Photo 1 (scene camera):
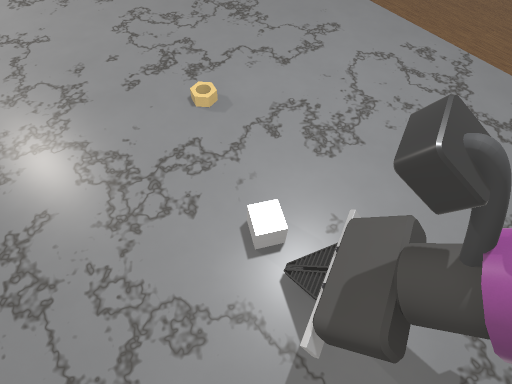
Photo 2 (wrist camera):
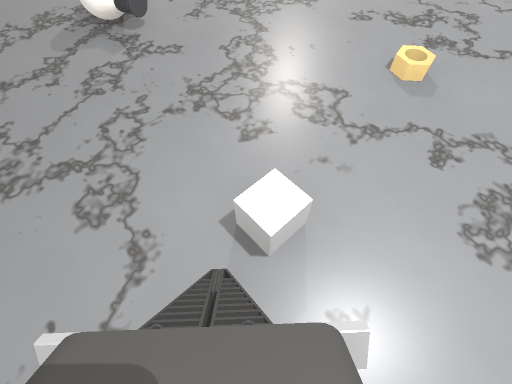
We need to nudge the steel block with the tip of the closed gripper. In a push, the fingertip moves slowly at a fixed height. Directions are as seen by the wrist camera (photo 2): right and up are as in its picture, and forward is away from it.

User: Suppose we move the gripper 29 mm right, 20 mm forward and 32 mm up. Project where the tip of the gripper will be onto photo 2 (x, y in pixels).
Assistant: [268, 219]

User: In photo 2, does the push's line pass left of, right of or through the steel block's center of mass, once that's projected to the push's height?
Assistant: Through it

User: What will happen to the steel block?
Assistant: It slides along with almost no turn.

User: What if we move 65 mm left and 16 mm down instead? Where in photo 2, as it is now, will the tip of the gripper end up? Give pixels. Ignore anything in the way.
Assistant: [106, 307]
